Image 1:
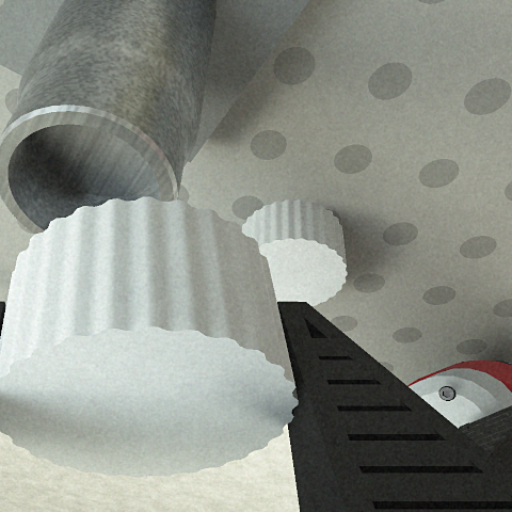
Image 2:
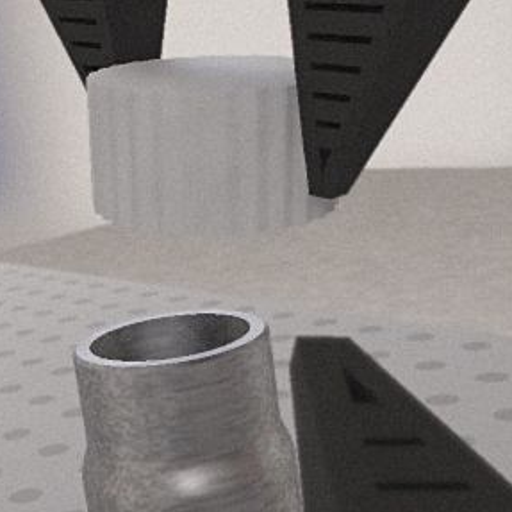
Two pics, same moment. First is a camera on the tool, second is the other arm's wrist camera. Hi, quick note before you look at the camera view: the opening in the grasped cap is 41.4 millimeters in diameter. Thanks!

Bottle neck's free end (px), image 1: (83, 191)
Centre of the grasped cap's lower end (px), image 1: (140, 295)
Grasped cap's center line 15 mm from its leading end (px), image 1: (142, 368)
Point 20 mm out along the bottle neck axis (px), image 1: (60, 259)
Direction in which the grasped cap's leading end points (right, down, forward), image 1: [0.00, -0.76, 0.65]
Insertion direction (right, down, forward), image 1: [0.17, -0.75, 0.64]
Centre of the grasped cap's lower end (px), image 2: (213, 201)
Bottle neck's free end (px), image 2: (169, 336)
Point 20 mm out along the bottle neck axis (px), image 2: (155, 239)
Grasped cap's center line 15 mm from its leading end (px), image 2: (213, 120)
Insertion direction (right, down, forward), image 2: [0.16, 0.96, 0.23]
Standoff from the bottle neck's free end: 27.5 mm
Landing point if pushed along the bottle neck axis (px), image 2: (232, 342)
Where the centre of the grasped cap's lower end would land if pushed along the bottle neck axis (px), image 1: (160, 194)
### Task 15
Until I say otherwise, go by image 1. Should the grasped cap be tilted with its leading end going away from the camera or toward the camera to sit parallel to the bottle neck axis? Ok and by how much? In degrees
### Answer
Toward, 2°
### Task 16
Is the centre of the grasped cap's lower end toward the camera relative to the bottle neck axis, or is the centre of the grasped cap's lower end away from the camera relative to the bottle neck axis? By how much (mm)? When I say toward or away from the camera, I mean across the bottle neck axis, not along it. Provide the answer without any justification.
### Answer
Toward, 5.0 mm
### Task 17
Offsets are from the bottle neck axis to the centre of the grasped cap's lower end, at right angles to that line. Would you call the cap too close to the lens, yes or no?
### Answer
Yes
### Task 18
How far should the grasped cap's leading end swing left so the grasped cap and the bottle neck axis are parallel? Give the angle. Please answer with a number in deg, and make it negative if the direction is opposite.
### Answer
-9
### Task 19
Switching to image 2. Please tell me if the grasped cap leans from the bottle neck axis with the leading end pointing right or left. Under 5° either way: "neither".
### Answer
Left
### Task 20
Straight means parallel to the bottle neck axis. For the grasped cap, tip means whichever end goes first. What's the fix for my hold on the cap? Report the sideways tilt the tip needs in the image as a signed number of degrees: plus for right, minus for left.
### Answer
7°
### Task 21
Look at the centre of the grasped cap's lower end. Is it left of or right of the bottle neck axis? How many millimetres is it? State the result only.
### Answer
Right, 12.1 mm
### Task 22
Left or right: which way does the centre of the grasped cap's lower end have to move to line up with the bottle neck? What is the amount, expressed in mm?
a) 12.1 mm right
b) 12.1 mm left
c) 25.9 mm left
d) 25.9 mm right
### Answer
b
